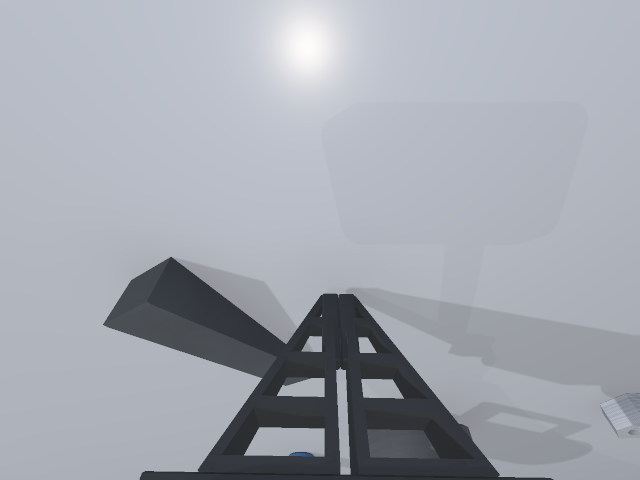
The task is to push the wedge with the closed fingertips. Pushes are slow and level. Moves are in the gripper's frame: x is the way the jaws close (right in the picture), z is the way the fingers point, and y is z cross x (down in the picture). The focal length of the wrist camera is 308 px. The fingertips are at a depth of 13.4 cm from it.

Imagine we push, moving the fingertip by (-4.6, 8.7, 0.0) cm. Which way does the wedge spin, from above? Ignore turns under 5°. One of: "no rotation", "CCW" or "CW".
CW
